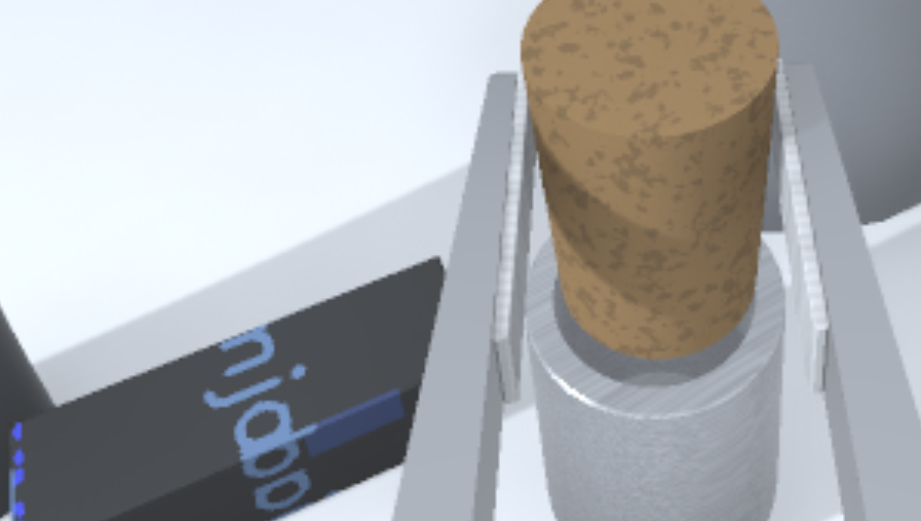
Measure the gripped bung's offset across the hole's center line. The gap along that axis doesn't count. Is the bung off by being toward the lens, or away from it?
Toward the lens, 5.0 mm.
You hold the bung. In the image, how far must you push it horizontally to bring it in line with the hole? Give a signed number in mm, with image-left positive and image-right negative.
+0.7 mm
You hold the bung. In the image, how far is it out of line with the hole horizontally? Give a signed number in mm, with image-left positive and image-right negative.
-0.7 mm
